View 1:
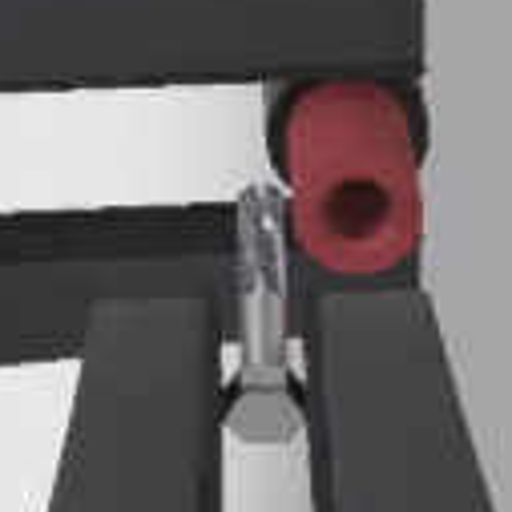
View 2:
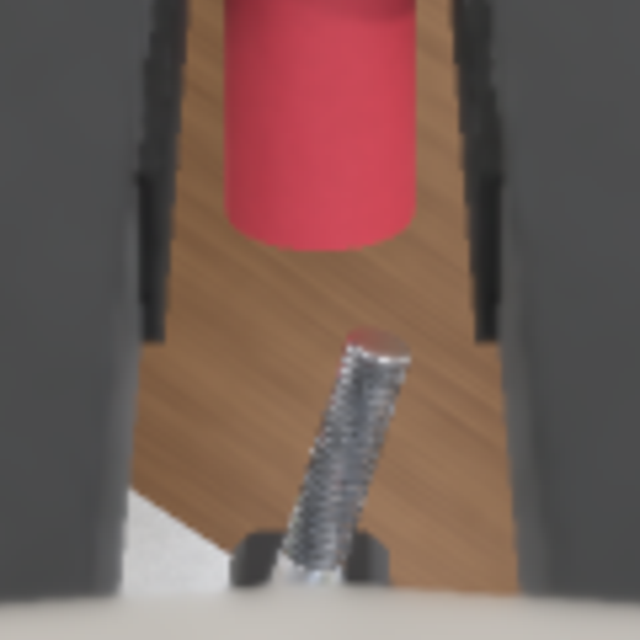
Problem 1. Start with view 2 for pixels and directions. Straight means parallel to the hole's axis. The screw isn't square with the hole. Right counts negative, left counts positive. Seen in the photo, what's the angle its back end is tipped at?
15.7°
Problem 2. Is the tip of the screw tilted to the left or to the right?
The tip is tilted to the right.
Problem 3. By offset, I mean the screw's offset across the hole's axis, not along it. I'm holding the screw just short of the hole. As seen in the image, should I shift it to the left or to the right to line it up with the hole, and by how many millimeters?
To the left, 2.7 mm
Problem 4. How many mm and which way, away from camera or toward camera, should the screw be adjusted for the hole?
6.4 mm away from the camera.
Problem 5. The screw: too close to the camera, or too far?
Too close
